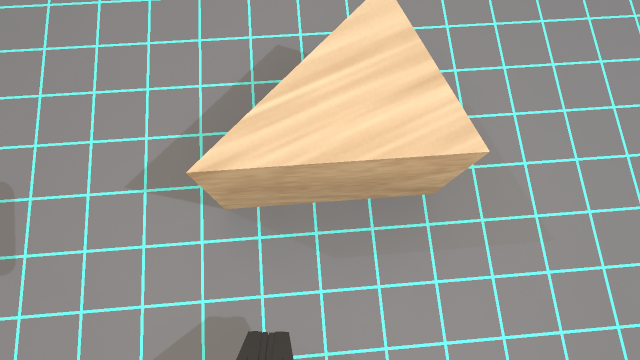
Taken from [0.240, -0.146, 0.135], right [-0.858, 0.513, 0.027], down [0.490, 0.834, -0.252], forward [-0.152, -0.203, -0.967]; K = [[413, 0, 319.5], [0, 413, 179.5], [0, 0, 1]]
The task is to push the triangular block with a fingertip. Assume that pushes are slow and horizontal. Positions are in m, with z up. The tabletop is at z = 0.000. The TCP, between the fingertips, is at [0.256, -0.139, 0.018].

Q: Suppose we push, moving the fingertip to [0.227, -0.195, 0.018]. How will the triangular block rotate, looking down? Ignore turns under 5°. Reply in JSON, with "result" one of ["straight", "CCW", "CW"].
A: {"result": "CW"}

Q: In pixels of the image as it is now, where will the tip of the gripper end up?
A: [261, 123]

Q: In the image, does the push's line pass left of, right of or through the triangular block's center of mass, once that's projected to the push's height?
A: Left of it
